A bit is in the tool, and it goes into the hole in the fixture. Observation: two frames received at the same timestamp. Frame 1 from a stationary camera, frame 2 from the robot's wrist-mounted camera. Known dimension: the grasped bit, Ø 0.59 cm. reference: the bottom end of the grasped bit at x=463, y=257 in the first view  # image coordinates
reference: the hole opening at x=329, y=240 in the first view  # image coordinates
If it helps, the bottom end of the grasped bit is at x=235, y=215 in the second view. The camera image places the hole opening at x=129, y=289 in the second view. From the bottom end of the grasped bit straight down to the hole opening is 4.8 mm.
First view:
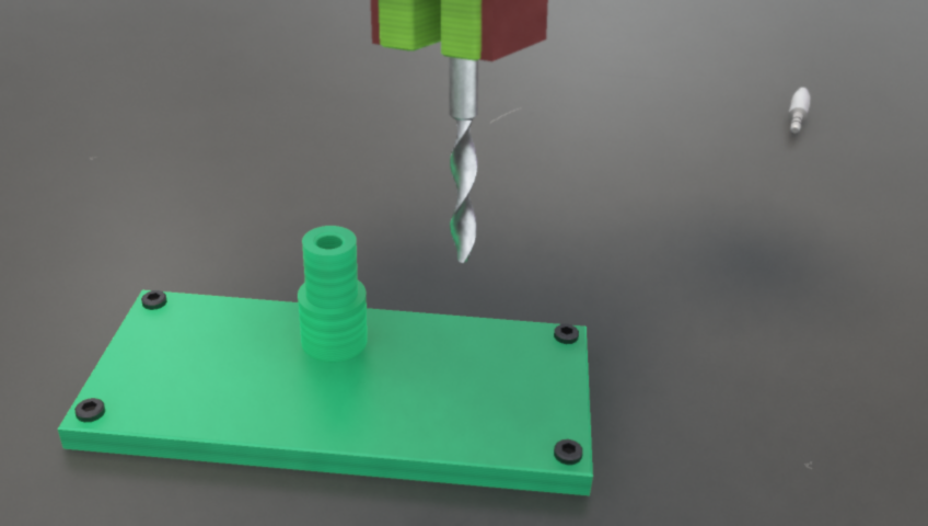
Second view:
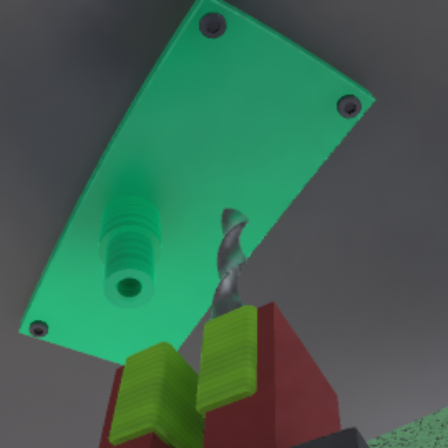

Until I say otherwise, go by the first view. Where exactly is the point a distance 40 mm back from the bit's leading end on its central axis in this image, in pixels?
x=463, y=81
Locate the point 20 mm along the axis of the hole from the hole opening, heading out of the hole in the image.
x=325, y=165
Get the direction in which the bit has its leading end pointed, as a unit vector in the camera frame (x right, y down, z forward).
[0.00, 0.90, 0.44]
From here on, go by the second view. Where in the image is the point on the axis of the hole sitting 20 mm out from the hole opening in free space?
x=128, y=347
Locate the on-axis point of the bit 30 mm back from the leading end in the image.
x=228, y=302
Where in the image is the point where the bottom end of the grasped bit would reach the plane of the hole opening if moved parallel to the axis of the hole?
x=232, y=203
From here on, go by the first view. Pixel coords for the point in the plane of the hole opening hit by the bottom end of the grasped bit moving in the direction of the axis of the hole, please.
x=462, y=274
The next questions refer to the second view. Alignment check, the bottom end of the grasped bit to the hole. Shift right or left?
Left
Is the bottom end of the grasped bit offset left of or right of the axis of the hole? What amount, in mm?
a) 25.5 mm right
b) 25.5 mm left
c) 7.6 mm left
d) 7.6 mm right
a
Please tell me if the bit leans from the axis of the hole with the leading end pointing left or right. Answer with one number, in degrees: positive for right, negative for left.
9.0
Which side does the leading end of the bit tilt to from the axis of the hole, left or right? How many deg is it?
Right, 9.0°
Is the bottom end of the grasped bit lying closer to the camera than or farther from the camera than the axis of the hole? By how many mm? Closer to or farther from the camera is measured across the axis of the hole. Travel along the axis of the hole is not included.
Closer, 22.0 mm
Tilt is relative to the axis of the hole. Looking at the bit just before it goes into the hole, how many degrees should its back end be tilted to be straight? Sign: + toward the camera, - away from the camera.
-2.5°
